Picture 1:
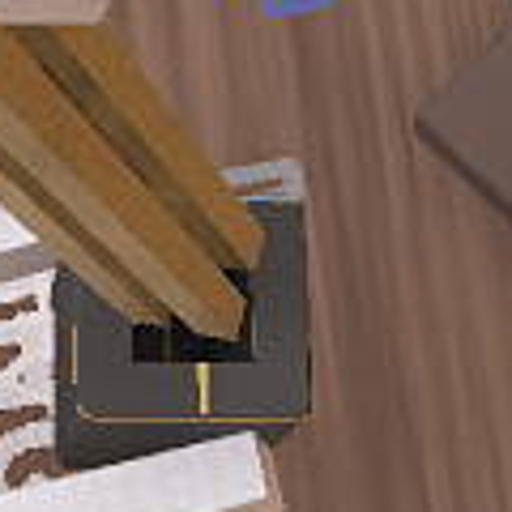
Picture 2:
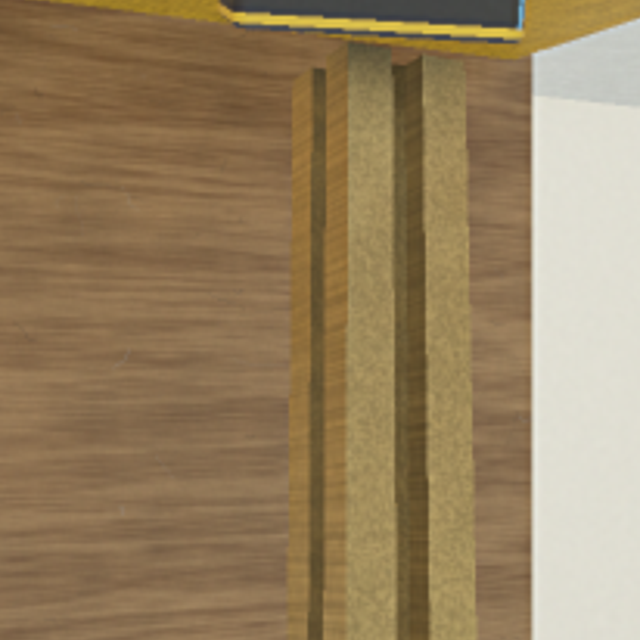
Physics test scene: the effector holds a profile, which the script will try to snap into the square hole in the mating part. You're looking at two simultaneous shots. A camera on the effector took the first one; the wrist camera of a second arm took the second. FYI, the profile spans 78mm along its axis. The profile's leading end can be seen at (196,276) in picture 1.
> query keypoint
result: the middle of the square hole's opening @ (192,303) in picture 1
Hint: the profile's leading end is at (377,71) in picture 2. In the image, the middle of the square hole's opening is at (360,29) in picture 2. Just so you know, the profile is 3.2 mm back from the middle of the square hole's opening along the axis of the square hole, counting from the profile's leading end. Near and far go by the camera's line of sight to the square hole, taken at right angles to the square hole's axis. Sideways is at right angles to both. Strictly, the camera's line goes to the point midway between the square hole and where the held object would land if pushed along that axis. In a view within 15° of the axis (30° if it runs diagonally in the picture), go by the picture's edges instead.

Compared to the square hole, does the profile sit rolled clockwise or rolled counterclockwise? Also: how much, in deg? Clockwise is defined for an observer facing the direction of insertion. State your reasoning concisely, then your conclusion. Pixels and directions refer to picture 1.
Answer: Across its leading end, its midline runs from (181,330) to (211,223)
Matched to the square hole, that would run from (197,331) to (195,223)
So it's rolled about 17° clockwise
=> clockwise, 17°
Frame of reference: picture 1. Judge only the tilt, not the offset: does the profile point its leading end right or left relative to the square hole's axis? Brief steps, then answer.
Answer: Leading end at (196,276)
30 mm back along its center line: (94,167)
If it were straight, that would be at (261,155)
The difference has a component of 142.2 px left
At about 13.46 px/mm, that's 142.2 / 13.46 = 10.6 mm
Its tail end leans asin(10.6 / 30) = 21° that way, so its leading end points right
=> right
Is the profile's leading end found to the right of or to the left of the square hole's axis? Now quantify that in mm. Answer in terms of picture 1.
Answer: left, 0.9 mm
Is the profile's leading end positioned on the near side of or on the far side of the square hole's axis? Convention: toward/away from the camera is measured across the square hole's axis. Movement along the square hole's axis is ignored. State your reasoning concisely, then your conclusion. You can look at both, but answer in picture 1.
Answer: Picture 1: leading end at (196,276), square hole at (192,303)
Picture 2: leading end at (377,71), square hole at (360,29)
Let g be the gap along the axis, d the offset away from picture 1's camera, and s the offset to the right in picture 1
s ≈ -0.9 mm
In picture 1 it looks 2.2 mm out along the axis: 0.32 g + 0.95 d + 0.01 s = 2.2
In picture 2 it looks 3.2 mm out along the axis: 1.0 g - 0.03 d - 0.03 s = 3.2
Solving: g = 3.2 mm, d = 1.2 mm
=> far side
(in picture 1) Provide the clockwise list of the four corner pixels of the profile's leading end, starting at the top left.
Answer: (158,214), (265,232), (235,341), (129,320)
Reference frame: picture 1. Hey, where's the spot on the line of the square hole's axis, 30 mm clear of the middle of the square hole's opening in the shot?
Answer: (255,190)
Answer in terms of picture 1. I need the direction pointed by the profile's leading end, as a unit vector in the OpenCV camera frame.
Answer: [0.40, 0.19, 0.90]
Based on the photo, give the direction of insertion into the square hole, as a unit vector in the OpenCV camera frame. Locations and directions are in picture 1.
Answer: [0.00, 0.20, 0.98]
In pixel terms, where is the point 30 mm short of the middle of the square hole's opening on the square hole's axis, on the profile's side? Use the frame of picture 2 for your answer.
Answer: (337,400)
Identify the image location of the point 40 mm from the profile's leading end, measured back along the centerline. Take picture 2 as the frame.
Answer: (379,602)
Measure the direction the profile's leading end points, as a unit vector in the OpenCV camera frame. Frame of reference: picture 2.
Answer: [-0.01, -0.97, 0.24]
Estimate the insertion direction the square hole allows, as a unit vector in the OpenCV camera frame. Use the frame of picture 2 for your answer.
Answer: [0.06, -0.98, -0.17]
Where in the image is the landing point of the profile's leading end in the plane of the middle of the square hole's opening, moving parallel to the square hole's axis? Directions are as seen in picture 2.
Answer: (379,30)
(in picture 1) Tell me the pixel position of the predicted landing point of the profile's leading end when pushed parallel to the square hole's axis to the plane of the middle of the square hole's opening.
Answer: (190,287)
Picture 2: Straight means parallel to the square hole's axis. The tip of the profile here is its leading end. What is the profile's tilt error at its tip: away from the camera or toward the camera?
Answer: The tip is off by 23° away from the camera.
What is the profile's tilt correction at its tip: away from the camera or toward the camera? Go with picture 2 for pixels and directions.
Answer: The tip needs 23° toward the camera.
